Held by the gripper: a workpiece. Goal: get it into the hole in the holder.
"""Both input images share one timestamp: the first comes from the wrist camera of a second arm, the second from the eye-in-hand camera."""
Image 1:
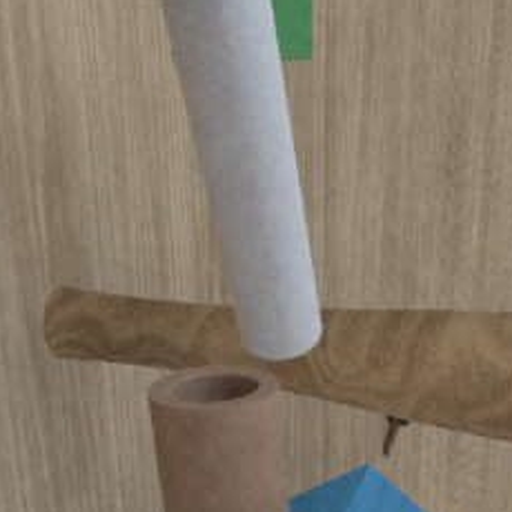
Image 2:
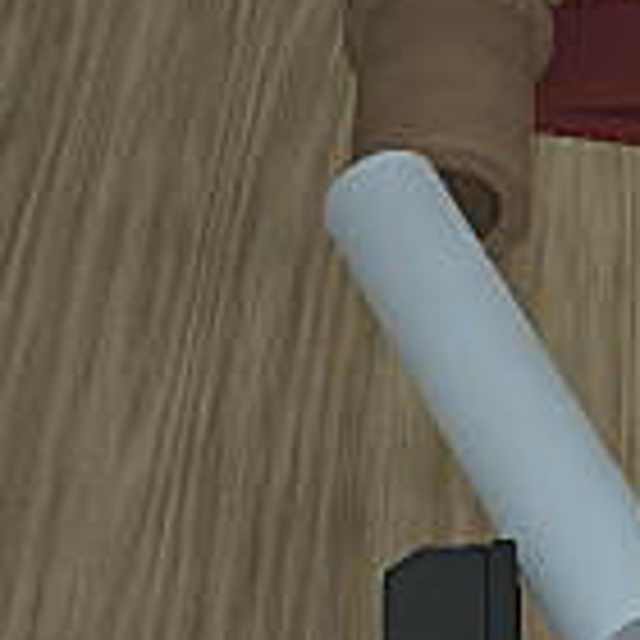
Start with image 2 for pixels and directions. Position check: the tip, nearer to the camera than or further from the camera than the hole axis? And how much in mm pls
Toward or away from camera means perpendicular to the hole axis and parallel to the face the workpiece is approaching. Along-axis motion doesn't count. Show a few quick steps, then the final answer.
Image 2: tip at x=379, y=197, hole at x=440, y=213
Image 1: tip at x=281, y=331, hole at x=214, y=386
Let g be the gap along the axis, d the offset away from image 2's camera, and s the offset to the right in image 2
s ≈ -4.3 mm
In image 2 it looks -1.0 mm out along the axis: 0.71 g + 0.7 d + 0.01 s = -1.0
In image 1 it looks 7.3 mm across the axis (right is positive): -0.92 d - 0.4 s = 7.3
Solving: g = 4.6 mm, d = -6.1 mm
Answer: nearer, 6.1 mm
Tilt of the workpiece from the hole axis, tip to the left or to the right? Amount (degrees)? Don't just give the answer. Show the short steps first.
Tip at x=379, y=197
30 mm back along its center line: x=563, y=509
If it were straight, that would be at x=360, y=551
The difference has a component of 201.8 px to the right
At about 16.4 px/mm, that's 201.8 / 16.4 = 12.3 mm
Its rear end leans asin(12.3 / 30) = 24° that way, so its tip points to the left
Answer: left, 24°
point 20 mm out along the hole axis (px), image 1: x=191, y=178
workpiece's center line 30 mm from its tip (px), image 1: x=222, y=35
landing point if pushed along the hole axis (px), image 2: x=383, y=150
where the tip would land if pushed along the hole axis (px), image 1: x=284, y=376
